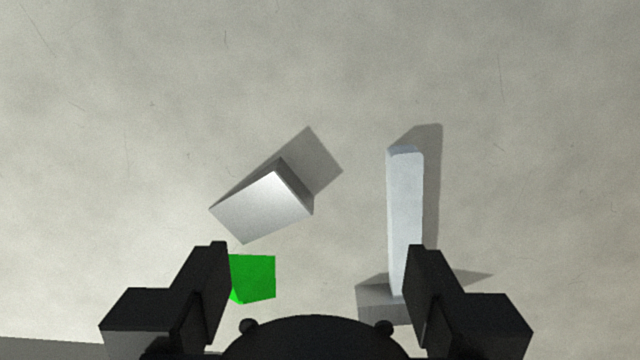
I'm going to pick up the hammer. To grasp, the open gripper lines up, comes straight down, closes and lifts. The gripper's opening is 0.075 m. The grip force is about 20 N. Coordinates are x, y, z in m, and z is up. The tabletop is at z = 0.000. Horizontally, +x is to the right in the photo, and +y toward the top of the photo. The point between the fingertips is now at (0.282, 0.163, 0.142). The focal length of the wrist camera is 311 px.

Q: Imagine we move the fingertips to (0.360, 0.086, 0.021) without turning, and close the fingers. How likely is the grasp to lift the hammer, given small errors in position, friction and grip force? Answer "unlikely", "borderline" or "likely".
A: borderline
